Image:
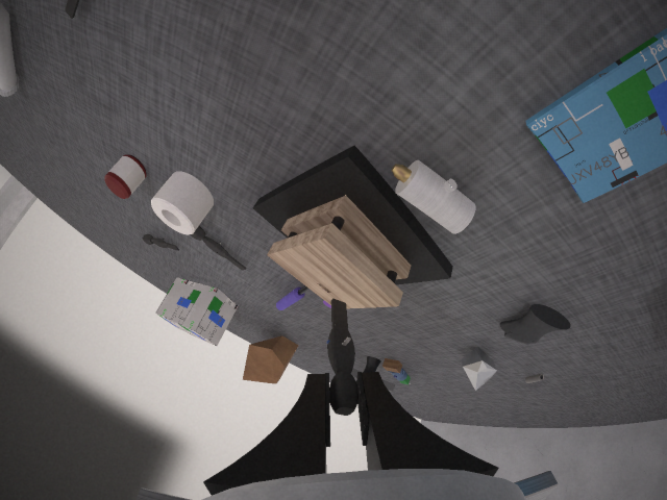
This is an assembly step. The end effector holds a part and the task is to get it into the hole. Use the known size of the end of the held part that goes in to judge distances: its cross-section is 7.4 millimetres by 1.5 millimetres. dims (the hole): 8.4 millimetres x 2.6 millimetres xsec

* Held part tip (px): (338, 301)
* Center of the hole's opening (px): (324, 288)
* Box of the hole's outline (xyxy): [317, 283, 331, 293]
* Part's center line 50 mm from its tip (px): (343, 391)
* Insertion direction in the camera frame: [0.36, -0.79, 0.49]
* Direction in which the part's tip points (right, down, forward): [-0.02, -0.55, 0.84]
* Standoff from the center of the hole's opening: 6.2 mm
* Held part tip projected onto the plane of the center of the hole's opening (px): (343, 290)
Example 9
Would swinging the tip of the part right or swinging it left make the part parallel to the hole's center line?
Right
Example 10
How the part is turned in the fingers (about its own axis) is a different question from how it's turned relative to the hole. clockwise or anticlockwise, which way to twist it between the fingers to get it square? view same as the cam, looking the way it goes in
anticlockwise
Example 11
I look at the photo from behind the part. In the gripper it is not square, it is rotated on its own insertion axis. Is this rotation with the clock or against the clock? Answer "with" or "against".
with
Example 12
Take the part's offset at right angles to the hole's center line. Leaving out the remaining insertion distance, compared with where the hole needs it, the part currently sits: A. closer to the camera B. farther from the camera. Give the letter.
A
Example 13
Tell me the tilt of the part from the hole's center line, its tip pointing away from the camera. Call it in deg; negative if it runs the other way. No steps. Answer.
29
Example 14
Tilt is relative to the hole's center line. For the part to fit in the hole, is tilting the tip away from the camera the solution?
No
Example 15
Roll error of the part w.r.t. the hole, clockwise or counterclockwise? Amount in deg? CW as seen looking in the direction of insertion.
Hard to tell from this view: somewhere between 8° counterclockwise and 40° counterclockwise. I'd look again from closer, or from another side.
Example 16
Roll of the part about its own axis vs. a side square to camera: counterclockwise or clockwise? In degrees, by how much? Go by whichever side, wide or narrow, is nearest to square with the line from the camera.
Hard to tell from this view: somewhere between 37° clockwise and 5° clockwise. A closer look or another angle would help.
